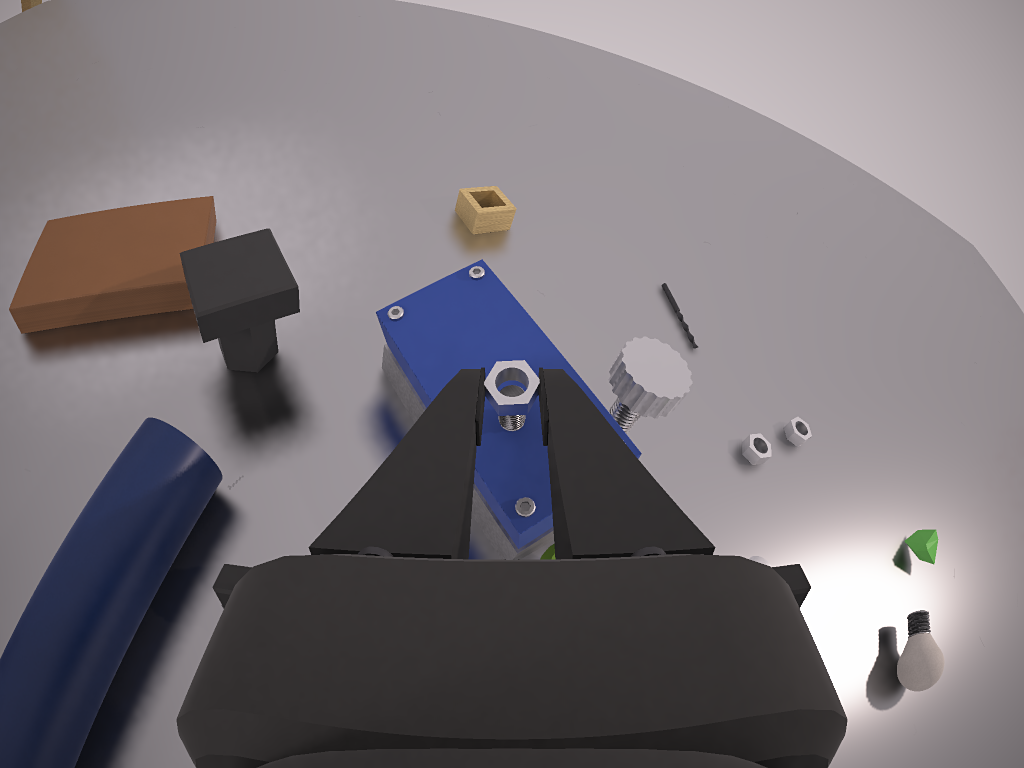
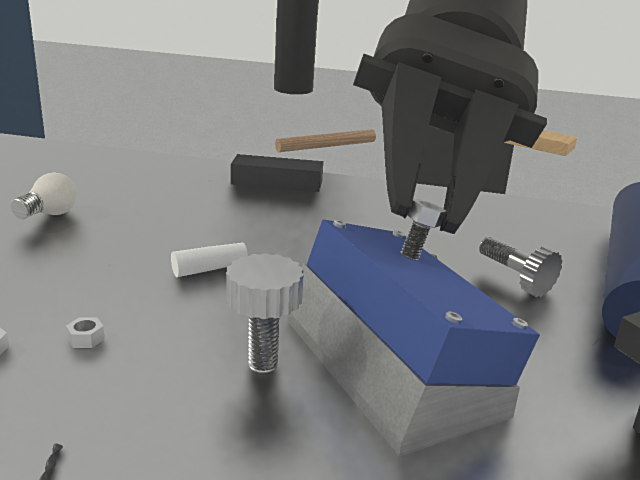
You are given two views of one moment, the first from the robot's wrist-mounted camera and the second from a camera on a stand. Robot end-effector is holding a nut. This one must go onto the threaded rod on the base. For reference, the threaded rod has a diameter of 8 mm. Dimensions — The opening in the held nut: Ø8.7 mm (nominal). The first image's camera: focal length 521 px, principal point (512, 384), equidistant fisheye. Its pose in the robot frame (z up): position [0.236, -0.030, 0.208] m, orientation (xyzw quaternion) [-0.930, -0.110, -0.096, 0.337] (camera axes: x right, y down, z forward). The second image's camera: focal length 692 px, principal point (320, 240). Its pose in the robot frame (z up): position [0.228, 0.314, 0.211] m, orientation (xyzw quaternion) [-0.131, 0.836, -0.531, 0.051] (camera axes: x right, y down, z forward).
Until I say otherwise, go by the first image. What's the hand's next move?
It's lined up and straight, so slide it straight on.
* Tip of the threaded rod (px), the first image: (512, 396)
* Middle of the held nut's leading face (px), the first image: (512, 394)
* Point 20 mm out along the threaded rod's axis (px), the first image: (512, 357)
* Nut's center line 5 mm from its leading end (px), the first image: (512, 385)
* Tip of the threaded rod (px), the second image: (422, 223)
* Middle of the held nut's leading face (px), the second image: (423, 221)
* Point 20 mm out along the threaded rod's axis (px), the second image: (440, 177)
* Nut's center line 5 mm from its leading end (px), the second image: (427, 209)
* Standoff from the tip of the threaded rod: 1 mm
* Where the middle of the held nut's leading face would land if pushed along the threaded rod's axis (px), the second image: (422, 223)
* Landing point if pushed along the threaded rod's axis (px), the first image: (512, 396)
